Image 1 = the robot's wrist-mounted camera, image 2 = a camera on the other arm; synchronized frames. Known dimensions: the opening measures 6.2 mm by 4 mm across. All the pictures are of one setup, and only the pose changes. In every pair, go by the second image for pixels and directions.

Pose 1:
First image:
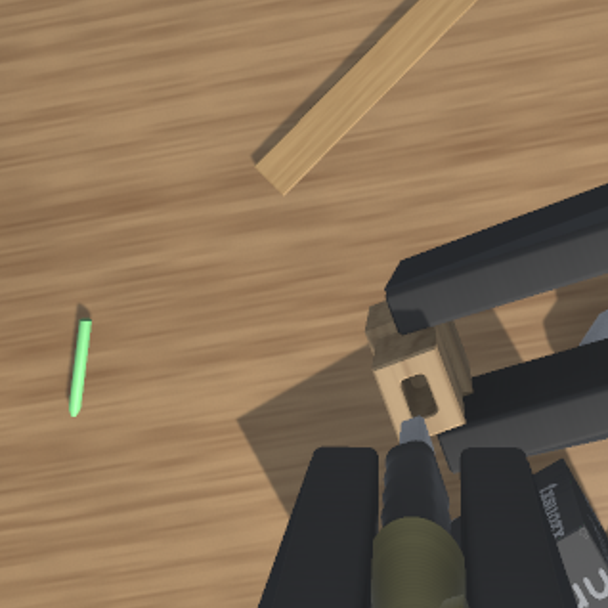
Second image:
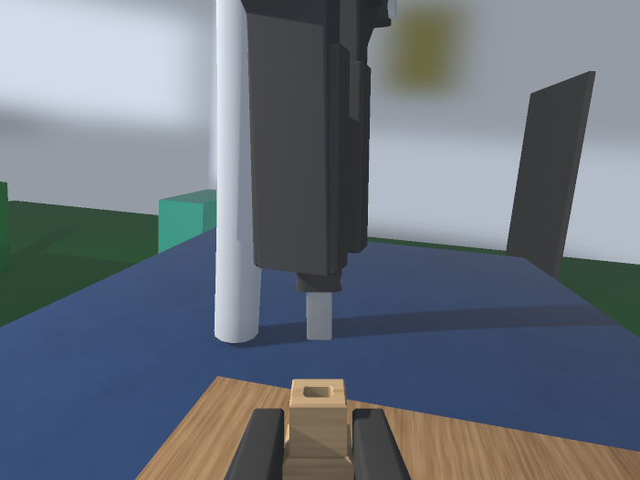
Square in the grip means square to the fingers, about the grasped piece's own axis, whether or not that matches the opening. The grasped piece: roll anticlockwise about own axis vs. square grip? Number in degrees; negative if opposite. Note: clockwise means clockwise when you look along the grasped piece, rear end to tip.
+17.8
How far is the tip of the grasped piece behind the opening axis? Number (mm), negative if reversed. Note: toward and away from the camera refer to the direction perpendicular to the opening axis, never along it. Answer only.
0
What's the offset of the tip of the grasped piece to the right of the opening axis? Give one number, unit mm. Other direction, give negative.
0
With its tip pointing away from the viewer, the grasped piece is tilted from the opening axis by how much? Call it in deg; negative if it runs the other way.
+0.2

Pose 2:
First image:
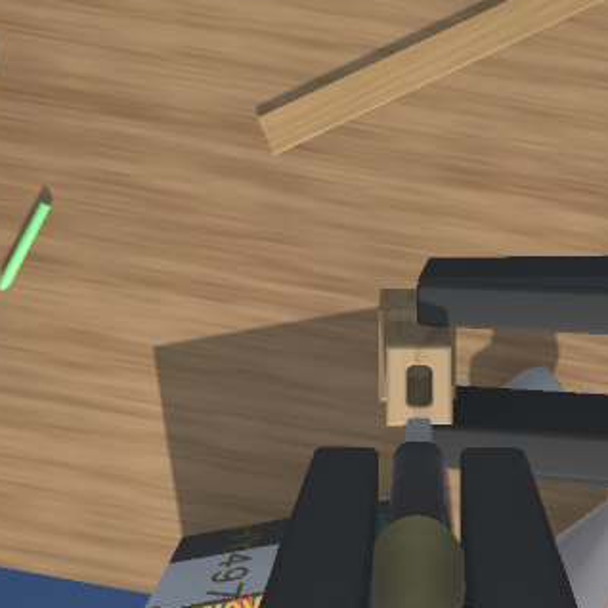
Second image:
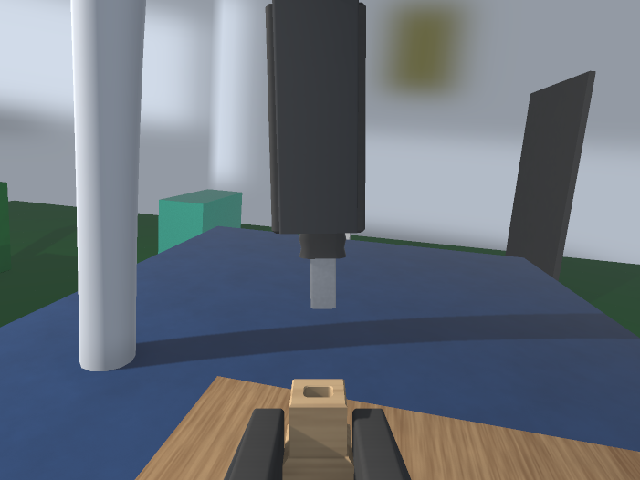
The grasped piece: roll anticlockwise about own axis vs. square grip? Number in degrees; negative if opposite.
0.0
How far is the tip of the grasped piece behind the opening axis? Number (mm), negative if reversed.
0
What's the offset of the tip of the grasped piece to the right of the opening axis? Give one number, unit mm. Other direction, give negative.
+1
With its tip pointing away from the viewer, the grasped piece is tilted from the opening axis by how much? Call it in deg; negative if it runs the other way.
-1.6

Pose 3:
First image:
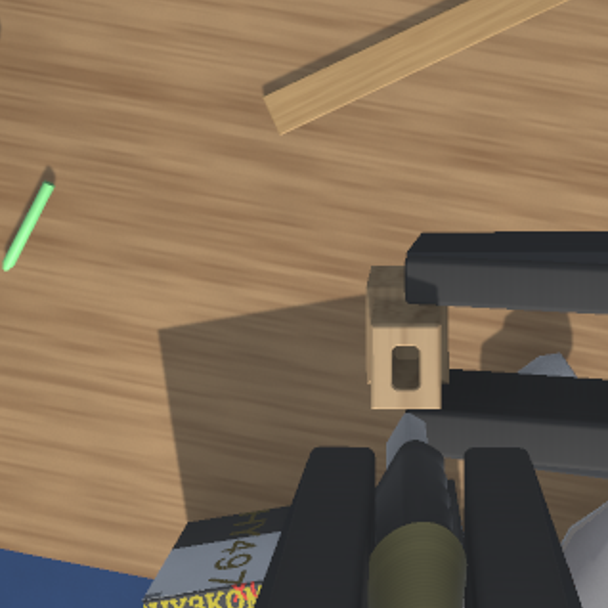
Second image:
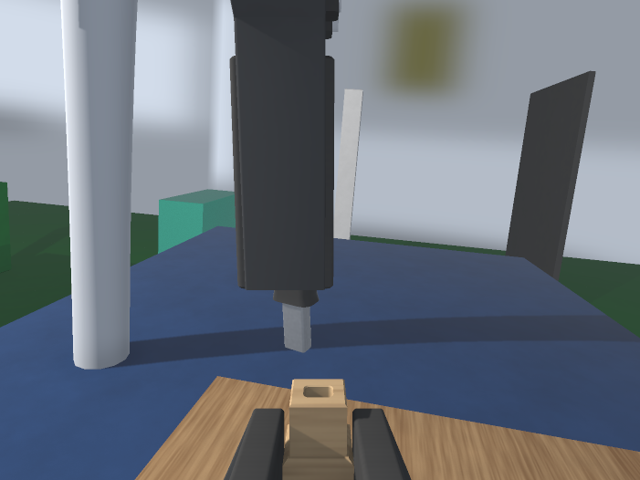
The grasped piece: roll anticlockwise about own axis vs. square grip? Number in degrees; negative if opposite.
-30.9
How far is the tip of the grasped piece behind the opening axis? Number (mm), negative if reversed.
0
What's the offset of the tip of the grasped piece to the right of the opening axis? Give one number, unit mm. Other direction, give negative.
-4
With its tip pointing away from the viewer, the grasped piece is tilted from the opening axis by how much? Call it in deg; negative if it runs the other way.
+2.8

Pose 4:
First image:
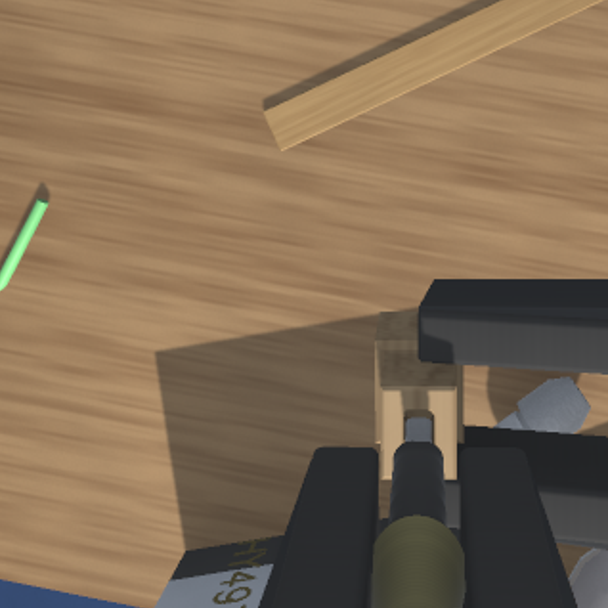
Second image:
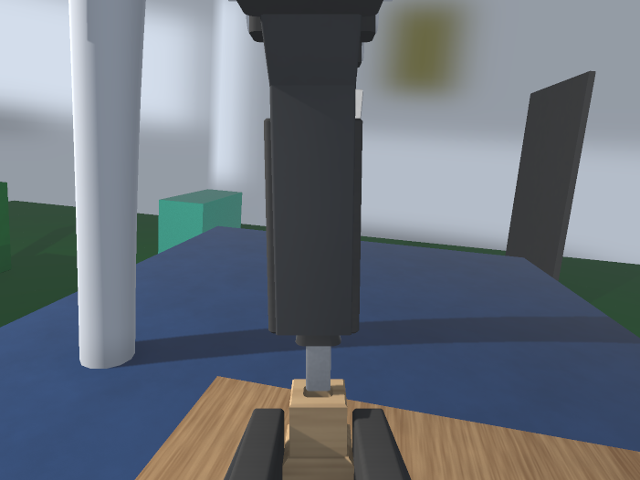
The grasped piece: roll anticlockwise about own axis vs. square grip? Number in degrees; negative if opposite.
0.0
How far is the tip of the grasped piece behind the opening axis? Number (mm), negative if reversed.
0
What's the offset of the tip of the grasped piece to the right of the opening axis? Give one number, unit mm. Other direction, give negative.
0
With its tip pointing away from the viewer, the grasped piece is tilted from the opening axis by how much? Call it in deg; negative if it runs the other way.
0.0

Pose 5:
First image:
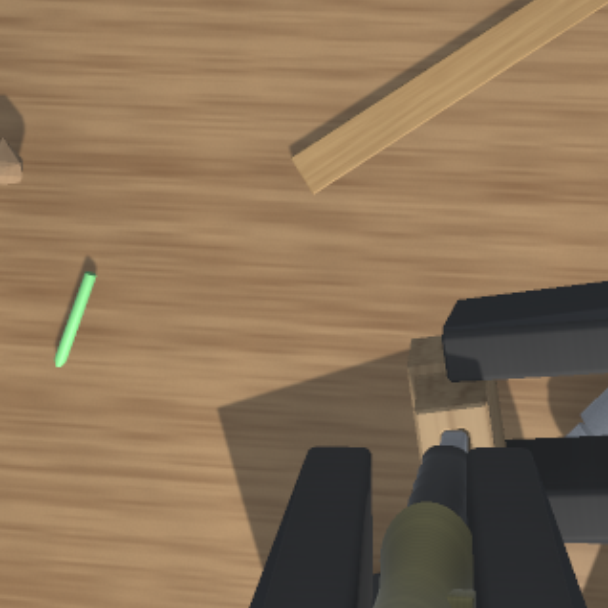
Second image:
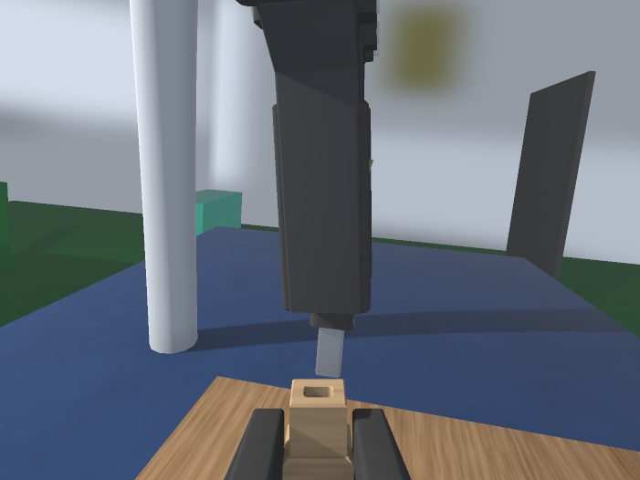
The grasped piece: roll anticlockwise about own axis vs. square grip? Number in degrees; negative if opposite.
-0.3
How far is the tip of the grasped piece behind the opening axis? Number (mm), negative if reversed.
0
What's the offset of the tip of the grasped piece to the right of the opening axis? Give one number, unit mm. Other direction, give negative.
+2
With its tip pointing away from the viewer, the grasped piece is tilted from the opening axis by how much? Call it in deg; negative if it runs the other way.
-4.5
